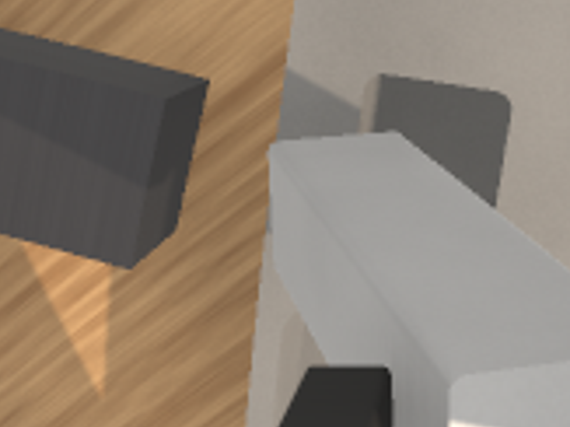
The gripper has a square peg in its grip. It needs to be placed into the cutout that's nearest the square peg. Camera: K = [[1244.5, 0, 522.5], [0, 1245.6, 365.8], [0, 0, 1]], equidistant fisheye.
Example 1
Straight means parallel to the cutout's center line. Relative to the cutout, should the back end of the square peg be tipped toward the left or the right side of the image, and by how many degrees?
Toward the left side, 20 degrees
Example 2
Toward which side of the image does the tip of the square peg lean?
Left
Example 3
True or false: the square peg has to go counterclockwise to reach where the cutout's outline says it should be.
False.
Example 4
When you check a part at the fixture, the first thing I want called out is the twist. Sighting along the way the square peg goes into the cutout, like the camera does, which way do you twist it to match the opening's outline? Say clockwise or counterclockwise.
clockwise
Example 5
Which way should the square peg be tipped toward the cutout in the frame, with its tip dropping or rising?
dropping
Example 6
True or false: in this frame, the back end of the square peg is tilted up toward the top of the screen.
False
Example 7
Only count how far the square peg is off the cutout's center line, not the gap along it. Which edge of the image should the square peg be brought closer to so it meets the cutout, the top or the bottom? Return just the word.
top
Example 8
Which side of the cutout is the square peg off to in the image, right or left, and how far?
Left, 15 mm
